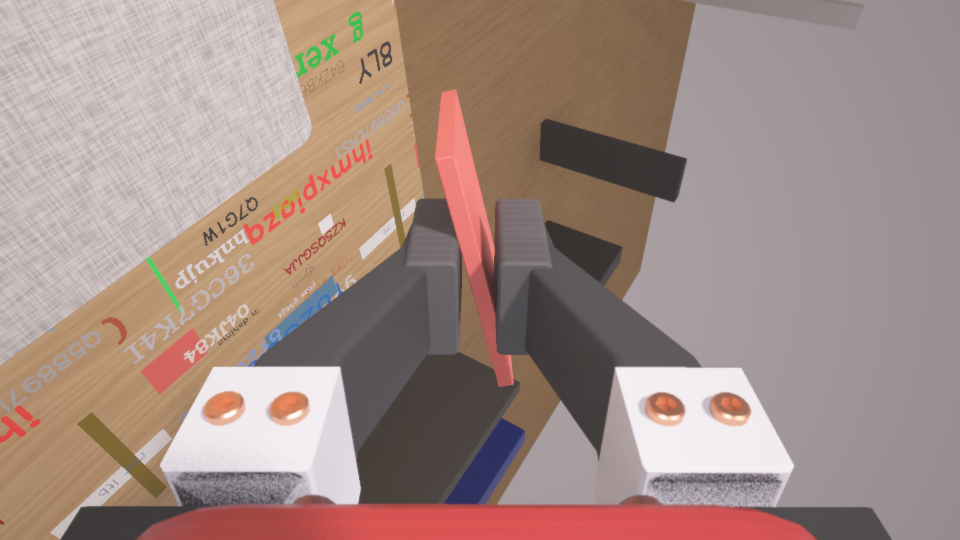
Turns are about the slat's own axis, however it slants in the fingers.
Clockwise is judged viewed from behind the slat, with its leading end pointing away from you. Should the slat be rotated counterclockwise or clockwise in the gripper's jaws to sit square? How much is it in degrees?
13° clockwise
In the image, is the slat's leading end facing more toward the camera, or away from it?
away
